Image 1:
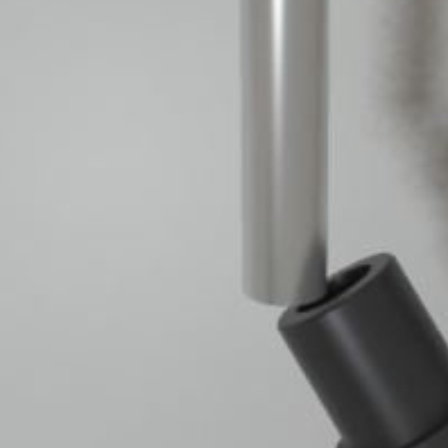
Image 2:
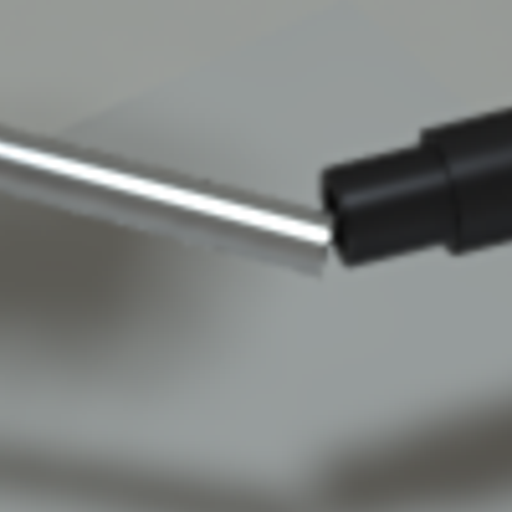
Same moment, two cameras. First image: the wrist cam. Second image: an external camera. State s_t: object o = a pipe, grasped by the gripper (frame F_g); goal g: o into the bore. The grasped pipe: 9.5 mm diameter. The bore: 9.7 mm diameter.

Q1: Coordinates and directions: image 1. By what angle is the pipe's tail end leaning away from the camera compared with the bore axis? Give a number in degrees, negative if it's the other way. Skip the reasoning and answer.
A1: -17

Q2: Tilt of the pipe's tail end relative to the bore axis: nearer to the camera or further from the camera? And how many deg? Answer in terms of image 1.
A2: Nearer, 17°

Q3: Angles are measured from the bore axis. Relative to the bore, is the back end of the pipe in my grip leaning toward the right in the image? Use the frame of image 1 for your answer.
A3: Yes

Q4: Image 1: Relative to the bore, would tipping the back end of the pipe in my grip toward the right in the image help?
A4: No

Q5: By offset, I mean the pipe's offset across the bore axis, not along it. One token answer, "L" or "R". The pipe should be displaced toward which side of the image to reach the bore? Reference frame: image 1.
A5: R

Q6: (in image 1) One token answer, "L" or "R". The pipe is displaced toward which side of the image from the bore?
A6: L

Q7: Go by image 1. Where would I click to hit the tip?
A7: [284, 287]

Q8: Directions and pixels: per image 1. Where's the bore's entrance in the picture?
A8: [334, 288]

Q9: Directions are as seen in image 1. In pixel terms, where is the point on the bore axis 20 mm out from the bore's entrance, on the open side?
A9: [242, 133]

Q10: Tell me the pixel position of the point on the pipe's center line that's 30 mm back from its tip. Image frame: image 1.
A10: [284, 23]

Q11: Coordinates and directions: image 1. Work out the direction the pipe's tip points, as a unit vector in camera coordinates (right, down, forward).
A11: [0.00, 0.98, 0.19]

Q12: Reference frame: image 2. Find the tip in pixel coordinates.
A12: [327, 246]

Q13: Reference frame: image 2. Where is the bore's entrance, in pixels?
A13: [335, 218]

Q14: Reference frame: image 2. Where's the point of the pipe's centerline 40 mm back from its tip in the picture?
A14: [64, 175]

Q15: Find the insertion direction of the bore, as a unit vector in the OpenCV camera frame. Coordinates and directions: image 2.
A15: [0.96, -0.25, 0.13]

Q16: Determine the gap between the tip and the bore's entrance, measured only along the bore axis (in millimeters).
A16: 2.7 mm

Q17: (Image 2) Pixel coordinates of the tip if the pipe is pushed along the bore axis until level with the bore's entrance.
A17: [345, 241]

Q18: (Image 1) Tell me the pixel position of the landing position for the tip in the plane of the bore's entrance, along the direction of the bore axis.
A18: [297, 308]

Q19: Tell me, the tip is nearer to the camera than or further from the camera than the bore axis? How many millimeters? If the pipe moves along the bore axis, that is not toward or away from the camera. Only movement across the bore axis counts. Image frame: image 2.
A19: Nearer, 3.2 mm

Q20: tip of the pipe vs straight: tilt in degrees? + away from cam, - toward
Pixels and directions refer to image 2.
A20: -17°

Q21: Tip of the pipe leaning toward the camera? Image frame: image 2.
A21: Yes
